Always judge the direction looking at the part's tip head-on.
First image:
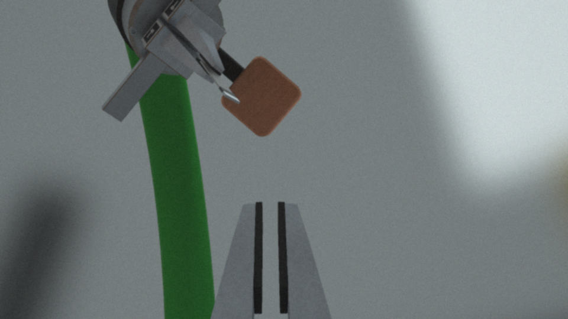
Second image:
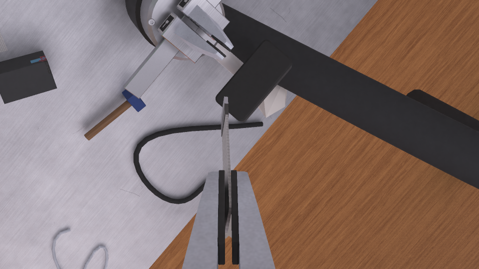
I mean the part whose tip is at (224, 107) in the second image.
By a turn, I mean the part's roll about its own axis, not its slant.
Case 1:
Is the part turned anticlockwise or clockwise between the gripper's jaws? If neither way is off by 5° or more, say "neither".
anticlockwise
